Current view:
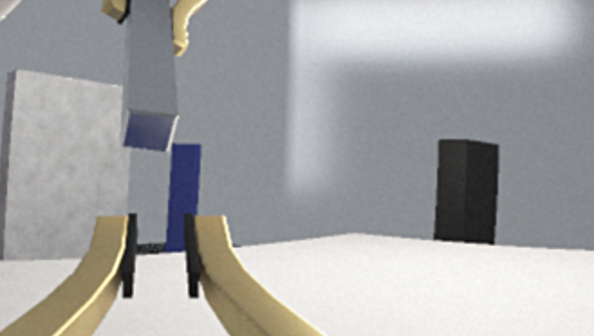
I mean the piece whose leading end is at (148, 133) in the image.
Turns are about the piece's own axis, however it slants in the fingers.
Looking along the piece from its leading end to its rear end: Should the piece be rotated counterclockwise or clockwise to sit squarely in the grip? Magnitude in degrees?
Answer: clockwise, 25 deg
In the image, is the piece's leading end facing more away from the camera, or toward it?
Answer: toward
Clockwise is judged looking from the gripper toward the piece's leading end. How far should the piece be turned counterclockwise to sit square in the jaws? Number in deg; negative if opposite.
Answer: 25
